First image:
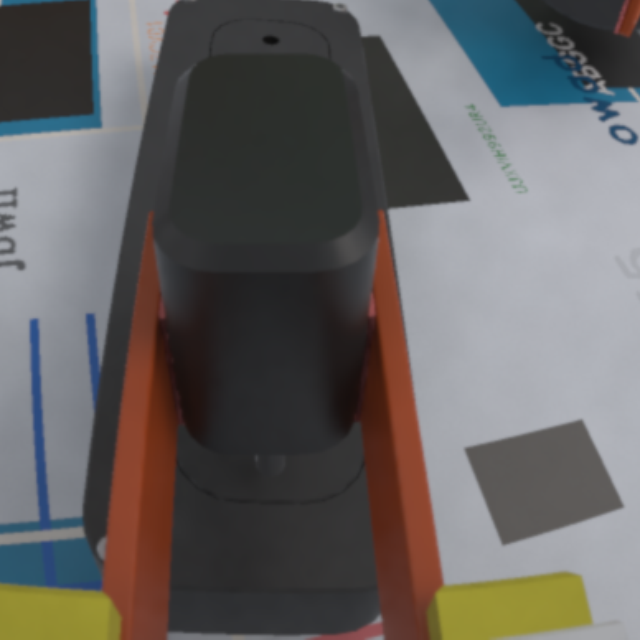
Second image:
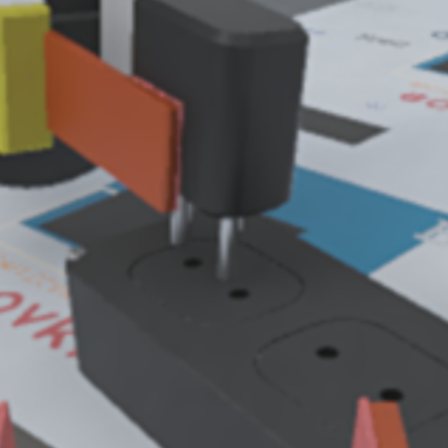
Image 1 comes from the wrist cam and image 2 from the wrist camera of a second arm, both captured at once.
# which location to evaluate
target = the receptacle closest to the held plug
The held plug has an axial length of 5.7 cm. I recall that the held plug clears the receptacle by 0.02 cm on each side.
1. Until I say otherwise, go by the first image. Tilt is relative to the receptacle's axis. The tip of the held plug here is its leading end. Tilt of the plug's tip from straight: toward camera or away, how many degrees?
Toward, 3°

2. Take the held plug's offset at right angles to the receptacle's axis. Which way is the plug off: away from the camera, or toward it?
toward

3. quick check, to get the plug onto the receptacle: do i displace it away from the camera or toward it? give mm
away from the camera, 5.4 mm

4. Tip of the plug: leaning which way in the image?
Right

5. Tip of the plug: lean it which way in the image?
Left
